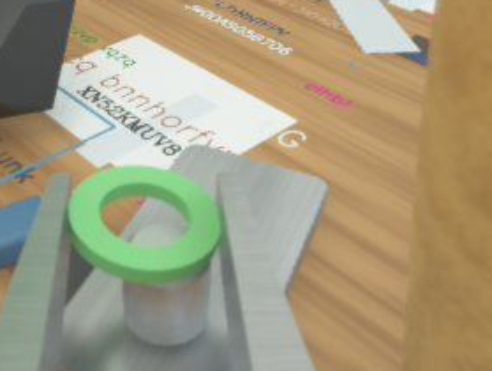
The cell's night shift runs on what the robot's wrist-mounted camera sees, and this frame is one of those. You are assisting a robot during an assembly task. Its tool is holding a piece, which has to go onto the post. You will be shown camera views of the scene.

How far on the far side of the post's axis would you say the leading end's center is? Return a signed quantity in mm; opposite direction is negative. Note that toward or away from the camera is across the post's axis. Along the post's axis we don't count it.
4.6
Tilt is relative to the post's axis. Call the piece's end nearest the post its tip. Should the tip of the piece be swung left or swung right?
It should be swung right.
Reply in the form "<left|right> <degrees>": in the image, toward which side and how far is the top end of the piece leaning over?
right 7
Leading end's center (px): (143, 226)
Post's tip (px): (166, 247)
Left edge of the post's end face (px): (130, 247)
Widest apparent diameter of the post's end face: 73 px
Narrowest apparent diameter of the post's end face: 52 px
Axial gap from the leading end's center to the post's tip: 2.4 mm
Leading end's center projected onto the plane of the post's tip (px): (143, 234)
